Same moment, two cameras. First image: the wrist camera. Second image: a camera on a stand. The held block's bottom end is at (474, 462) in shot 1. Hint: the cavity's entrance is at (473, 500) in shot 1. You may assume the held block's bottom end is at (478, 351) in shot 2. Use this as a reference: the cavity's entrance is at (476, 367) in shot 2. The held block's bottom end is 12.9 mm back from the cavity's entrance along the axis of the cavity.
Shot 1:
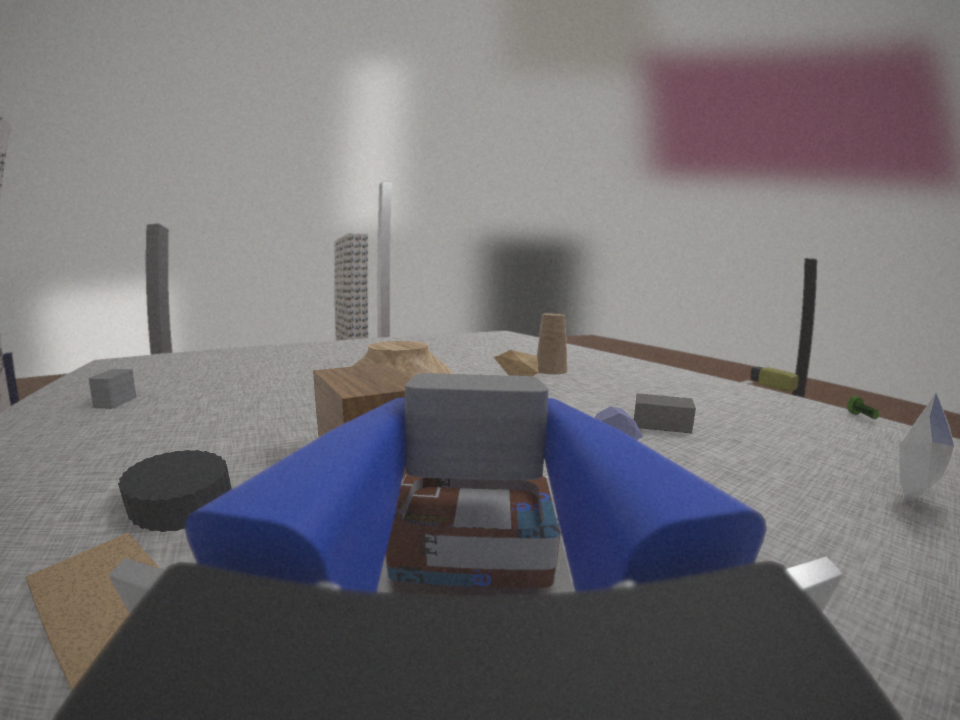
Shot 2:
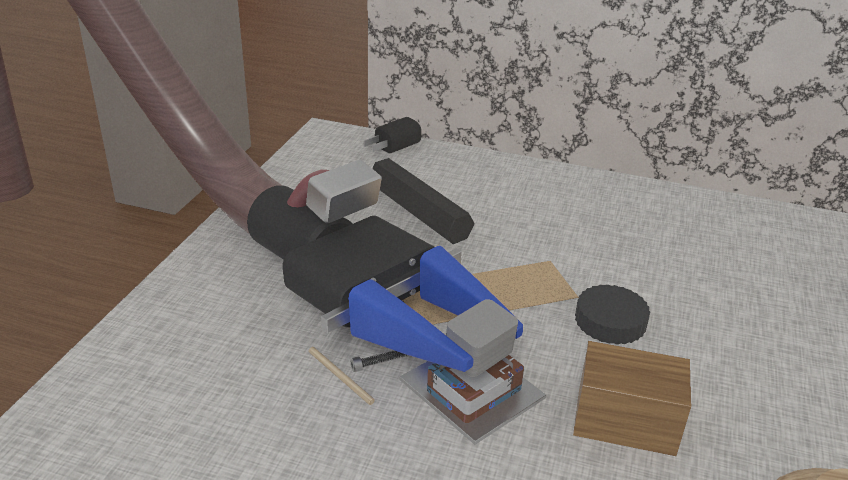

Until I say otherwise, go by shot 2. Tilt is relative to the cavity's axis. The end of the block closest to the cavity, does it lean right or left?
It leans left.
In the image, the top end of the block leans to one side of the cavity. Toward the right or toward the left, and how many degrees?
Toward the right, 3°
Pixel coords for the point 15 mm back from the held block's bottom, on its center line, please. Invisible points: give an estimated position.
(481, 333)
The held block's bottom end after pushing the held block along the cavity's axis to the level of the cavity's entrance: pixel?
(476, 367)
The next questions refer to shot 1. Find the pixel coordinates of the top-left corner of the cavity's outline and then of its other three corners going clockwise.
(416, 476), (536, 480), (546, 529), (396, 523)
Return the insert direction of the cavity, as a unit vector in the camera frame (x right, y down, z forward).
[-0.02, 0.98, 0.18]
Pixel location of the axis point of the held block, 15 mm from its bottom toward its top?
(475, 412)
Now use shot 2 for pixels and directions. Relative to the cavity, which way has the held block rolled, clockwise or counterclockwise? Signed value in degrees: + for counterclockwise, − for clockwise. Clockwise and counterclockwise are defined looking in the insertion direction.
3
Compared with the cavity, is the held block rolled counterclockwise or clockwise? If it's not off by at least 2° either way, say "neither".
Counterclockwise
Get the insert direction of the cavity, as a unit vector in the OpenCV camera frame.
[-0.04, 0.83, 0.56]
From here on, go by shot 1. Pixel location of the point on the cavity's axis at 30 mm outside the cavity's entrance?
(475, 406)
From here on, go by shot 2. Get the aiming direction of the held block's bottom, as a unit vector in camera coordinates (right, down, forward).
[-0.08, 0.79, 0.61]
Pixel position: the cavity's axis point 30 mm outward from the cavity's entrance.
(479, 329)
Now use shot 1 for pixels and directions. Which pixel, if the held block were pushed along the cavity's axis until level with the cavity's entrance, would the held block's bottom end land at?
(473, 500)
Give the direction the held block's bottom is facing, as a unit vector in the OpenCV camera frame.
[-0.03, 0.99, 0.11]
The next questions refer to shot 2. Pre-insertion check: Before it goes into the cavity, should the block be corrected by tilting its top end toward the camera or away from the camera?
Its top end should be tilted 4° away from the camera.
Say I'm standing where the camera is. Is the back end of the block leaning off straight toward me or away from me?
Toward
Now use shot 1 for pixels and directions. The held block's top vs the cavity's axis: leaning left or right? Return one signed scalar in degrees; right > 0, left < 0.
1
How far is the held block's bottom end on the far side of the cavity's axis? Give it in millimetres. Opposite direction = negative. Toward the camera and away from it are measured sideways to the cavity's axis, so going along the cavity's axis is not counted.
0
